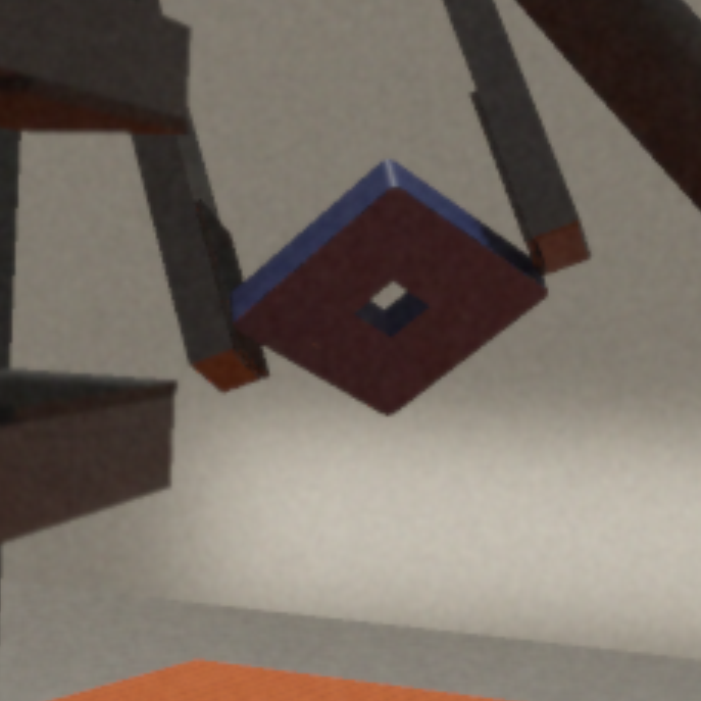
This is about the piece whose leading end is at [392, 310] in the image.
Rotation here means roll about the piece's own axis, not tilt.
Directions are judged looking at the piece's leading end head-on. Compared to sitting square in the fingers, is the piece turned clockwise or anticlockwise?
Anticlockwise
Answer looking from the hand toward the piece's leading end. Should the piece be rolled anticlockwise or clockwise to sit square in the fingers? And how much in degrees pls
Anticlockwise, 25 deg
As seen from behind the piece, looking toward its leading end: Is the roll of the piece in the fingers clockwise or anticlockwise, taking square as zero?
Clockwise
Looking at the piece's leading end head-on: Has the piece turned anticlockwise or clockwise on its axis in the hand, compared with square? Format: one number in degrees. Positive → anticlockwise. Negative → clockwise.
25
